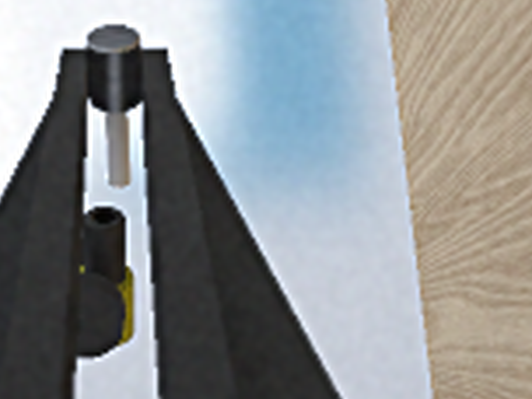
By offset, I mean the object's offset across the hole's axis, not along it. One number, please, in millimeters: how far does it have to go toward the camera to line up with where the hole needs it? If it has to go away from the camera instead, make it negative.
-2 mm

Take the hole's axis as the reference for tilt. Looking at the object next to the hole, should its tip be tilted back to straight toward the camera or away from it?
Its tip should be tilted back toward the camera.

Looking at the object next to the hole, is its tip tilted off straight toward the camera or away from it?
Its tip is tilted off away from the camera.

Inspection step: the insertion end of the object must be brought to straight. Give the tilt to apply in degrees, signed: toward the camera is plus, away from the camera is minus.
7°

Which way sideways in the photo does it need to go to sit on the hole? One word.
left
